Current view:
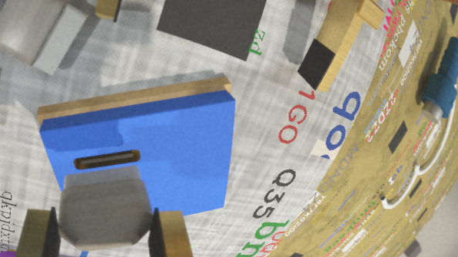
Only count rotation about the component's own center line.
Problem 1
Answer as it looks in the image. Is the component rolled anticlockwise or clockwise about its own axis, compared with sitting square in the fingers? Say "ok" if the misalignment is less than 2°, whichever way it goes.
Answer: Anticlockwise

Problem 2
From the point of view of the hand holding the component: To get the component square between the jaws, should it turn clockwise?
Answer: Yes

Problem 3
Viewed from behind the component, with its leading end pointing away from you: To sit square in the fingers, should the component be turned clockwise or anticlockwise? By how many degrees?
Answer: Clockwise, 8.3°
